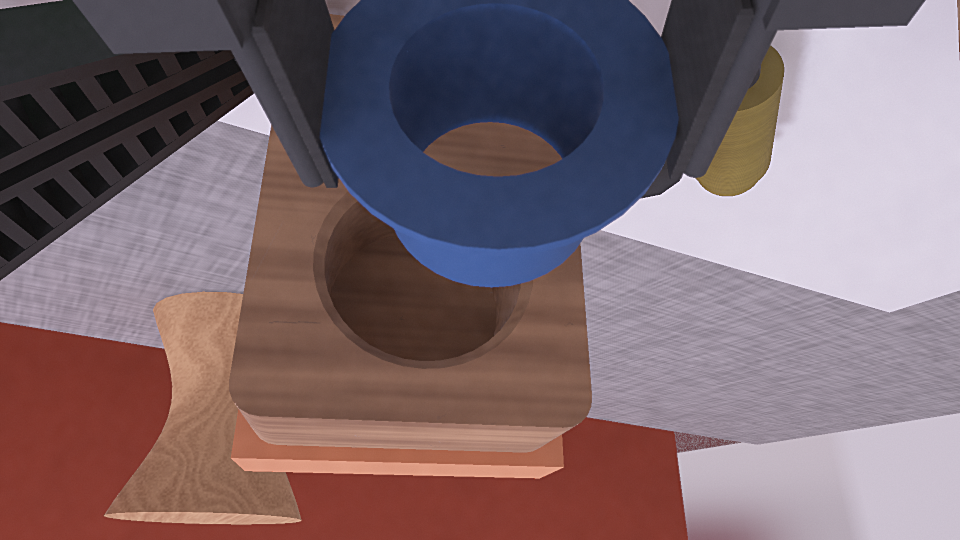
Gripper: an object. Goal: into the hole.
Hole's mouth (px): [426, 261]
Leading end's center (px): [490, 190]
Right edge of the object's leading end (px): [592, 215]
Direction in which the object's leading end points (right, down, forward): [0.00, 0.40, 0.92]
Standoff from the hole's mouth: 15.2 mm
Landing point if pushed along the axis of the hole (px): [475, 229]
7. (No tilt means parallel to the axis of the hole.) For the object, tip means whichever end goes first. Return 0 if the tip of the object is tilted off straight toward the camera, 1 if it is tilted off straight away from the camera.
1
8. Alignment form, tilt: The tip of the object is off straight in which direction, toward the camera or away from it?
The tip is off straight by 4° away from the camera.
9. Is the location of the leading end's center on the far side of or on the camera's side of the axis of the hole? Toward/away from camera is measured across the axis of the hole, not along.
Far side
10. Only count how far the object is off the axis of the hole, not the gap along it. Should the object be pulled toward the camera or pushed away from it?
pulled
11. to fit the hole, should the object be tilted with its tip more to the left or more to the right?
left
